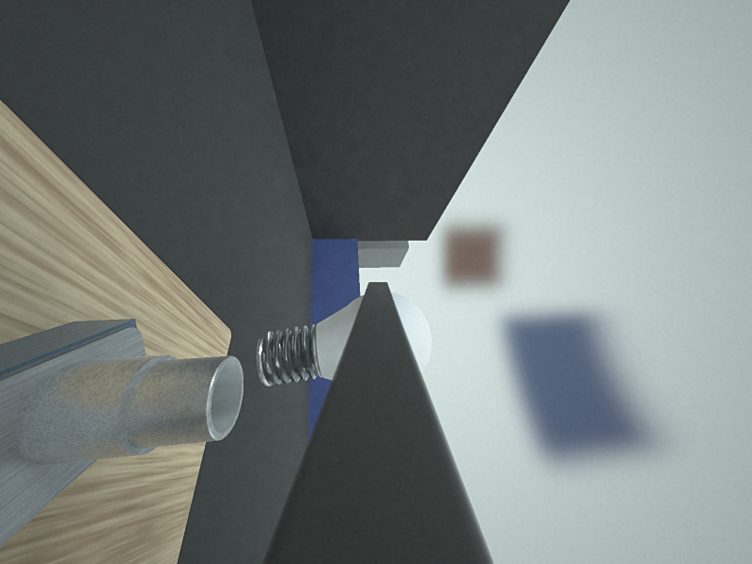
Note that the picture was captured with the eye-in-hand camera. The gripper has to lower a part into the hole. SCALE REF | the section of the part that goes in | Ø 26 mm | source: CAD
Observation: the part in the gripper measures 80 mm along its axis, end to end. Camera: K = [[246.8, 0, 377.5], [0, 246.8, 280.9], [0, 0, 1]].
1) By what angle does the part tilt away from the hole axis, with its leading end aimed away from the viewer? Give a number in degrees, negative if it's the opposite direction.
3

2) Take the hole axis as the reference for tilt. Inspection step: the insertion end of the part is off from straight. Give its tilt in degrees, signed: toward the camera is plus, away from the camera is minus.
-3°

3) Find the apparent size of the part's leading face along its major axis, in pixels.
51

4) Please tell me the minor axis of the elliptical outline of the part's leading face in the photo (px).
18

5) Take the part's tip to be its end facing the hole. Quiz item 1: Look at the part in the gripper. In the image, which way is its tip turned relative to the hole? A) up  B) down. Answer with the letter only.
B

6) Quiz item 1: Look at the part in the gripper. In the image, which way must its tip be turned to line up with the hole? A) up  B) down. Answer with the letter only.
A

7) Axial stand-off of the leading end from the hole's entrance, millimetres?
12 mm

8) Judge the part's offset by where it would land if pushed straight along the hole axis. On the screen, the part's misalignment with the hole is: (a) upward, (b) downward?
(a) upward

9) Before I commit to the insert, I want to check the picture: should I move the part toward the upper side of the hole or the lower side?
Move it toward the lower side in the picture.

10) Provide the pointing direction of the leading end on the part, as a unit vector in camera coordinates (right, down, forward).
[-0.98, 0.14, -0.11]

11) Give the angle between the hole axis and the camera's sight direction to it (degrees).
68

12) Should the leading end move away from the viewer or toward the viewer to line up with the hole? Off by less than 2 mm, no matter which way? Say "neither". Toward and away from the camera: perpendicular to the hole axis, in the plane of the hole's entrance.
toward

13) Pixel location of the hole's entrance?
(228,395)

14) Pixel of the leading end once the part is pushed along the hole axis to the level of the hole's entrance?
(239,360)

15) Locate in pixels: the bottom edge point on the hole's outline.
(224,432)

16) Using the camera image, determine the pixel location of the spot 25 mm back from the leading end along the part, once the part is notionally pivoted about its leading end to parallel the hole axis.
(319,355)

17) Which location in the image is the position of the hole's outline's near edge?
(211,398)

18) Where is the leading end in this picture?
(266,358)

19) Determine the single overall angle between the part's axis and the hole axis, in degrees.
6
